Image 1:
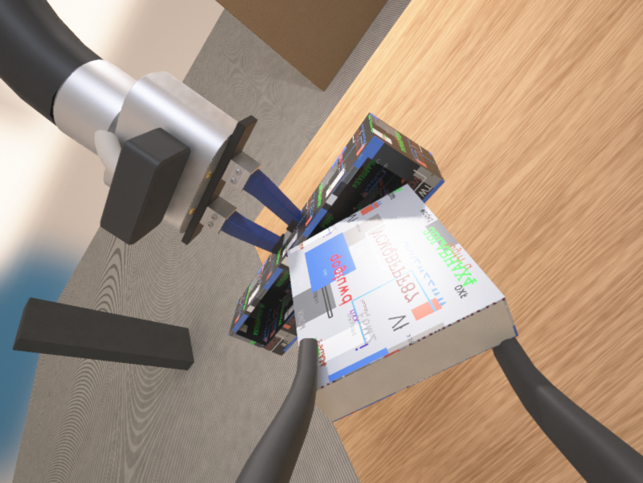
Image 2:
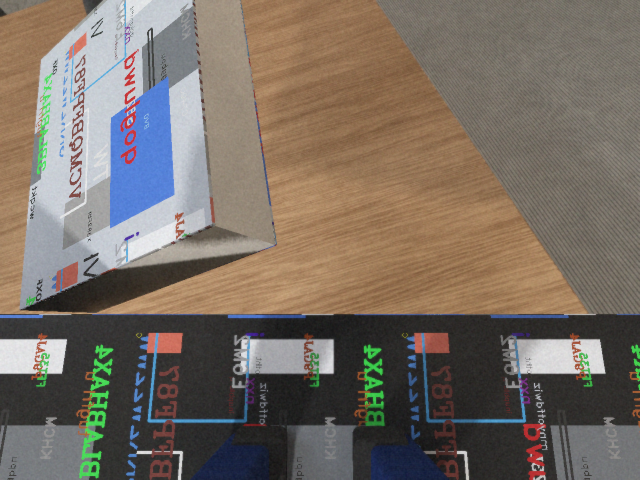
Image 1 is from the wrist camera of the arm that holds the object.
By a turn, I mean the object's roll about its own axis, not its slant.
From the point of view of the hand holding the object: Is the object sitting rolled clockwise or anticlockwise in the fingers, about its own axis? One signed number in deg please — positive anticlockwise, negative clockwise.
27
